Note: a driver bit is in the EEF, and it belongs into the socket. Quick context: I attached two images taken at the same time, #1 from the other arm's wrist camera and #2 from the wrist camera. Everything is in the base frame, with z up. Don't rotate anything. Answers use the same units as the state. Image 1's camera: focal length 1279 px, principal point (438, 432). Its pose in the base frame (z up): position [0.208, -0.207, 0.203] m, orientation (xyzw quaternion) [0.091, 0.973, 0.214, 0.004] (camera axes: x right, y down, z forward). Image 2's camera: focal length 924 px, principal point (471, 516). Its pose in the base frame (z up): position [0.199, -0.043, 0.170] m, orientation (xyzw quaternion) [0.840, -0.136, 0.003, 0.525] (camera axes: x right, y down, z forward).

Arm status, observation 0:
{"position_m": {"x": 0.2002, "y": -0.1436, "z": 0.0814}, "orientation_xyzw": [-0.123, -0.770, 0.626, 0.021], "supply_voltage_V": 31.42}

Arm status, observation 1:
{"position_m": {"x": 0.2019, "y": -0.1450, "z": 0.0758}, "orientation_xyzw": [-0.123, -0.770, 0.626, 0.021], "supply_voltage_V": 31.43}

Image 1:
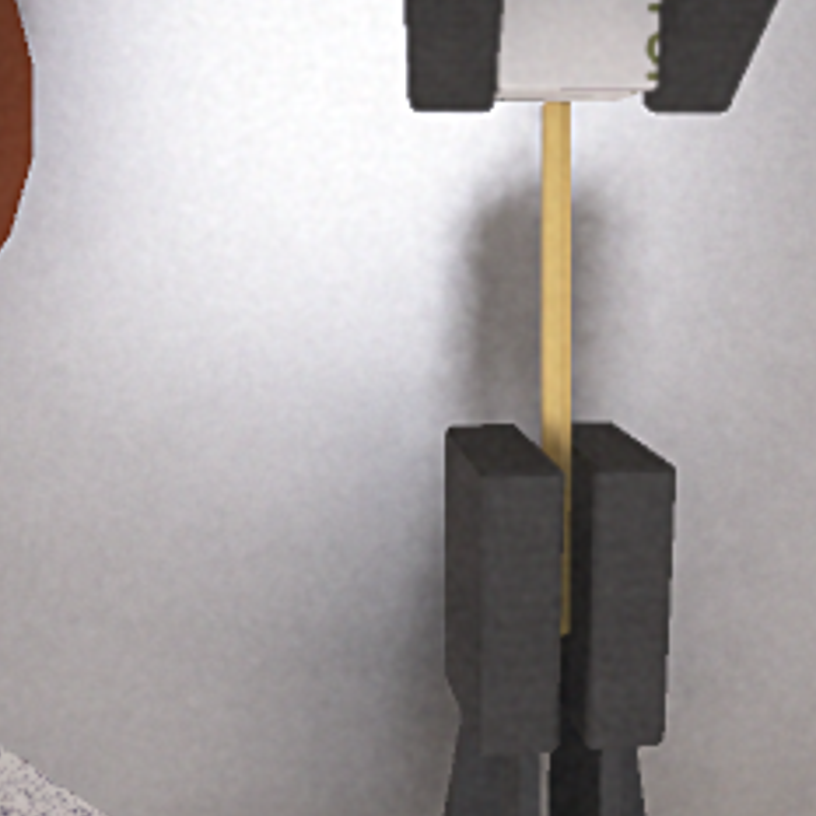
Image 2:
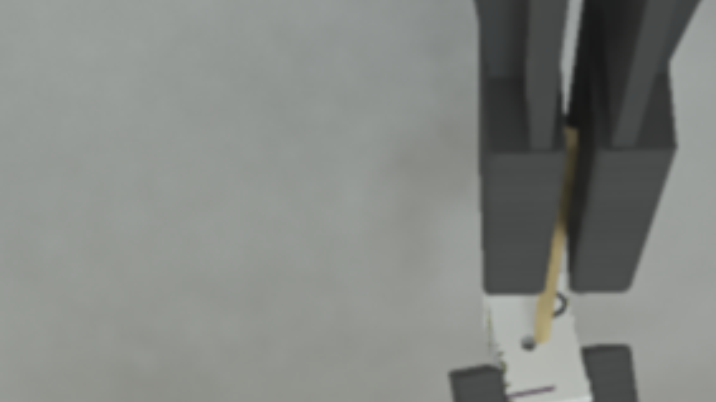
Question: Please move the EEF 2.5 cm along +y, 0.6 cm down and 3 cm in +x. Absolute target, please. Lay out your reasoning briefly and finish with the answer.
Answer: Now at {"x": 0.2019, "y": -0.1450, "z": 0.0758}
Move by {"x": 0.0300, "y": 0.0250, "z": -0.0060}
x: 0.2019 + 0.0300 = 0.2319
y: -0.1450 + 0.0250 = -0.1200
z: 0.0758 - 0.0060 = 0.0698
=> {"x": 0.2319, "y": -0.1200, "z": 0.0698}
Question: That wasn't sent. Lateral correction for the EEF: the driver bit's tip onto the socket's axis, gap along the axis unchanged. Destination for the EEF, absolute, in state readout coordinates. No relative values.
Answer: {"x": 0.1996, "y": -0.1447, "z": 0.0763}
